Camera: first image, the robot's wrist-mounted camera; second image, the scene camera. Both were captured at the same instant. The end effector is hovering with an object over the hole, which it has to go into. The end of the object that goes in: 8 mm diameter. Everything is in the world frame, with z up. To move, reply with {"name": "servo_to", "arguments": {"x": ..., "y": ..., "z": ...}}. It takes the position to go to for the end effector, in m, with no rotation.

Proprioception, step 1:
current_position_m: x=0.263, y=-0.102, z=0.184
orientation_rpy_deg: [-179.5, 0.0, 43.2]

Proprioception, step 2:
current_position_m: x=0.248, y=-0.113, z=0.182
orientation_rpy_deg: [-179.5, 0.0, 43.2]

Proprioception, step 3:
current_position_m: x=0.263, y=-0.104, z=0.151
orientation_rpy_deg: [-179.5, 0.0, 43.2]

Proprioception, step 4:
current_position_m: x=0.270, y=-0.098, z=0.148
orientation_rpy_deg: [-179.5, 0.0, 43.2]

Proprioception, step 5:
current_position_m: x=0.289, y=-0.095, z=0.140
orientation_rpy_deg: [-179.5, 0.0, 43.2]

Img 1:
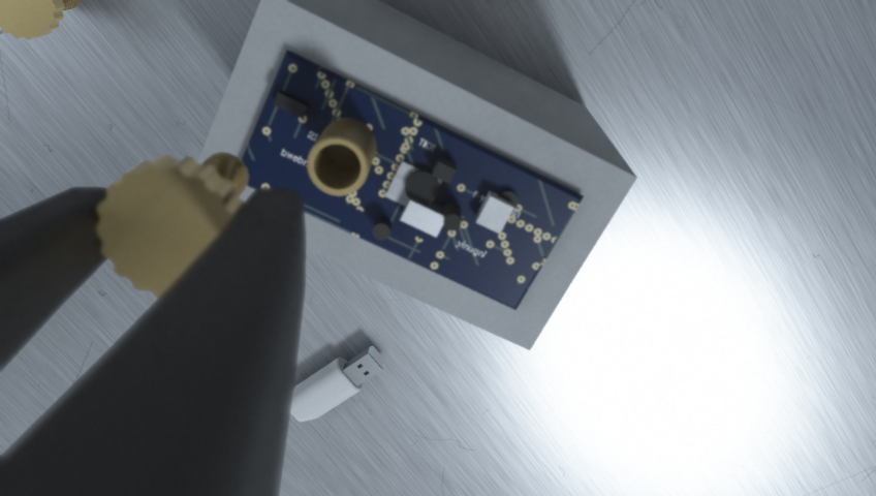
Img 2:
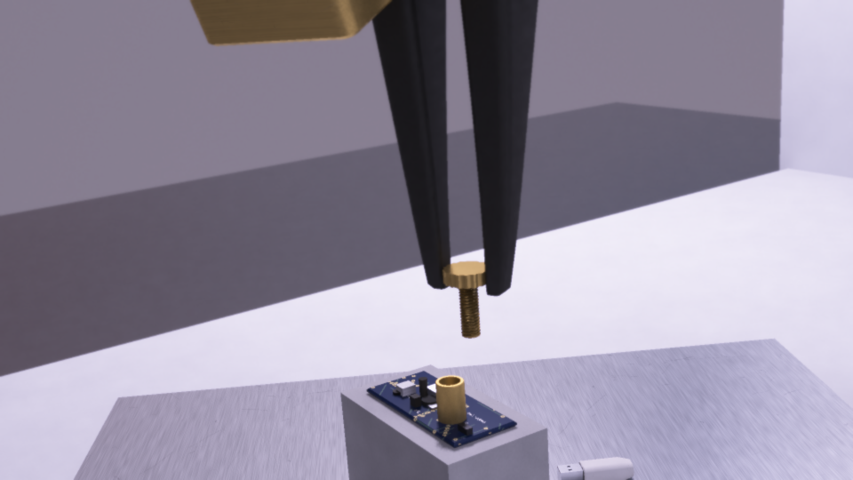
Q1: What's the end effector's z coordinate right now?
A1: 0.140

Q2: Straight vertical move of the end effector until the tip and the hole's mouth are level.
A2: {"name": "servo_to", "arguments": {"x": 0.289, "y": -0.095, "z": 0.115}}

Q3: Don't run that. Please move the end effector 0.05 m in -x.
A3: {"name": "servo_to", "arguments": {"x": 0.239, "y": -0.095, "z": 0.140}}
